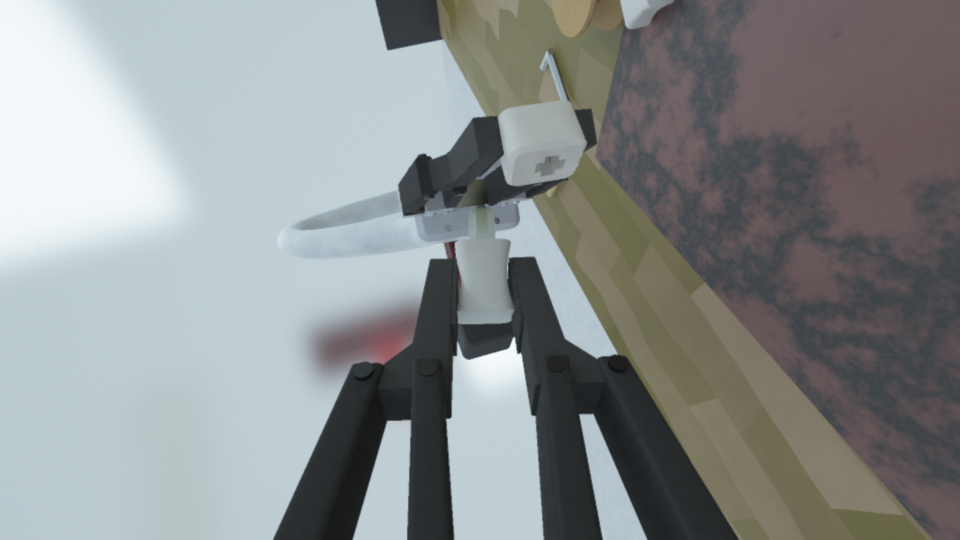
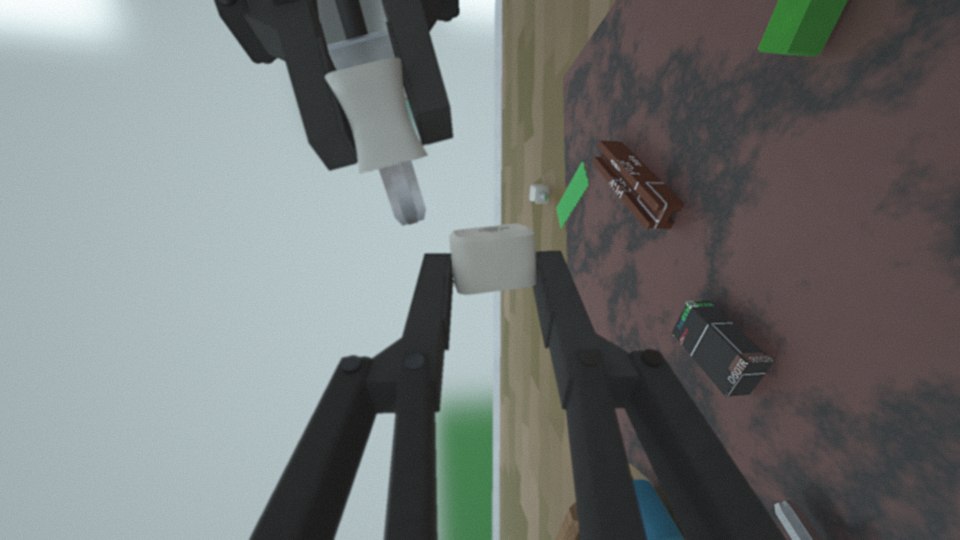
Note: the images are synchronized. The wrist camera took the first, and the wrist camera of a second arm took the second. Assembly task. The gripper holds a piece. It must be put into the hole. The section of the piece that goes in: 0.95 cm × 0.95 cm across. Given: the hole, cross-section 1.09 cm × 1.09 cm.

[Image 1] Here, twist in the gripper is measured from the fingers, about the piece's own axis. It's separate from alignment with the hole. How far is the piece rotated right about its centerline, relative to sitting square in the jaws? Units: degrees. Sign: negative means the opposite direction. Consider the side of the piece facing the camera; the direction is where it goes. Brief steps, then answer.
Across its tip, its midline runs from [472, 209] to [489, 209]
Square in the fingers, that would run from [472, 209] to [489, 209]
So it's rolled about 0°
Answer: 0
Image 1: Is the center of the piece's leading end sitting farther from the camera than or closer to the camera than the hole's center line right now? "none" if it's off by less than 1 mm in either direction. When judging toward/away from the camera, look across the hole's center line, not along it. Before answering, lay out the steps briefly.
Image 1: tip at [480, 209], hole at [549, 166]
Image 2: tip at [413, 222], hole at [493, 229]
Let g be the gap along the axis, d the offset away from image 1's camera, and s the offset to the right in image 1
s ≈ -28.3 mm
In image 1 it looks 5.2 mm out along the axis: 0.83 g + 0.55 d + 0.07 s = 5.2
In image 2 it looks 4.2 mm out along the axis: 0.99 g - 0.13 d + 0.06 s = 4.2
Solving: g = 6.4 mm, d = 3.4 mm
Answer: Farther
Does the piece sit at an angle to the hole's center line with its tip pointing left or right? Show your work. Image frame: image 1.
Tip at [480, 209]
30 mm back along its center line: [483, 286]
If it were straight, that would be at [498, 283]
The difference has a component of 15.4 px left
At about 2.89 px/mm, that's 15.4 / 2.89 = 5.3 mm
Its tail end leans asin(5.3 / 30) = 10° that way, so its tip points right
Answer: Right
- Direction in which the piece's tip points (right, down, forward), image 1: [-0.03, -0.94, 0.34]
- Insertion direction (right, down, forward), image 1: [-0.20, -0.91, 0.37]
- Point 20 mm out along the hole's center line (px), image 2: [489, 169]
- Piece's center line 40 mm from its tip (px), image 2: [367, 78]
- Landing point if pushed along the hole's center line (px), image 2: [416, 243]
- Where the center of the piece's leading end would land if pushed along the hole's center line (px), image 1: [477, 195]
